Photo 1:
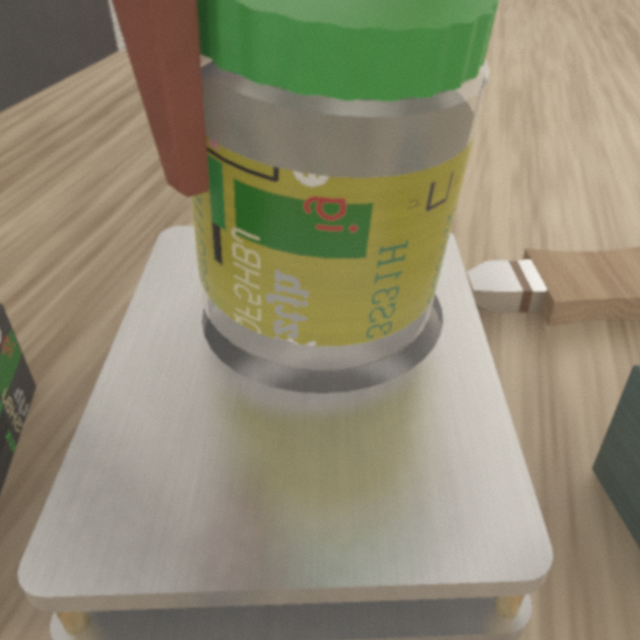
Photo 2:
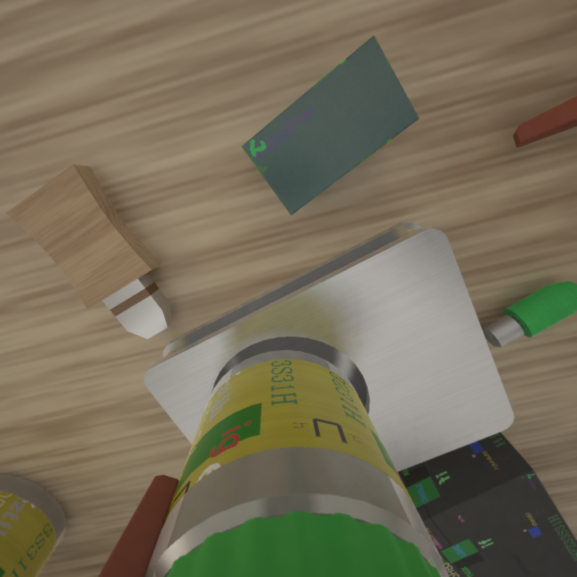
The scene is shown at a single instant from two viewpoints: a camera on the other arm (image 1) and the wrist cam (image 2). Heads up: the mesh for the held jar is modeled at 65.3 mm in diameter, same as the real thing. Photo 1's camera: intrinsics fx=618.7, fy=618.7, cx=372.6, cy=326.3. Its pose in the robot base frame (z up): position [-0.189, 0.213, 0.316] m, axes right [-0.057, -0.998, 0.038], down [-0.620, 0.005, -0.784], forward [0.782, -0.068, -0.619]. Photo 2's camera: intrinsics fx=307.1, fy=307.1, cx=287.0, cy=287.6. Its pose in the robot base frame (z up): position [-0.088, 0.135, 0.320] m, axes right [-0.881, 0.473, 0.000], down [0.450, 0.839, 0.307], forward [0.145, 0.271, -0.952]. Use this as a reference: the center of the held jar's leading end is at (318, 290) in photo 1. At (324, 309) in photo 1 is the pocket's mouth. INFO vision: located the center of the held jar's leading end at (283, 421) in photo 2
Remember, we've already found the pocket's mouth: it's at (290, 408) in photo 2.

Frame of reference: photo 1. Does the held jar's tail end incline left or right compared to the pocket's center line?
right

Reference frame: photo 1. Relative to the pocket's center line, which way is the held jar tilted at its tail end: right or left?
right

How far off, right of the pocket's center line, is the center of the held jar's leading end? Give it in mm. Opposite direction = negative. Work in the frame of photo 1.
-1.6

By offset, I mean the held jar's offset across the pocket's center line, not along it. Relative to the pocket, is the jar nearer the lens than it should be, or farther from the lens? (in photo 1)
Farther

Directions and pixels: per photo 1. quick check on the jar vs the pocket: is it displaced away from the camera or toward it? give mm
away from the camera, 4.0 mm

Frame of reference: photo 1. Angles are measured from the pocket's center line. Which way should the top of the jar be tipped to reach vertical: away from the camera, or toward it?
away

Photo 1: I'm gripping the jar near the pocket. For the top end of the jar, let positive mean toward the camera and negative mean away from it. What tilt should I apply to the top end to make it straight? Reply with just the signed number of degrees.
-6
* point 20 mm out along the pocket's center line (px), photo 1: (323, 249)
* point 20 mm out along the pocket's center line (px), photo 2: (290, 445)
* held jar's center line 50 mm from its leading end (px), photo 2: (291, 540)
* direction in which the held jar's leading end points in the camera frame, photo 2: [-0.05, -0.20, 0.98]
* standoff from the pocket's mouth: 4.0 mm
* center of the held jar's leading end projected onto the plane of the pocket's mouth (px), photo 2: (283, 414)
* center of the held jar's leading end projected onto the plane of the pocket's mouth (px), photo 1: (318, 301)

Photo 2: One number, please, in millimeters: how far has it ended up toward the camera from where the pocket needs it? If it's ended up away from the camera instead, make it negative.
-3.3 mm
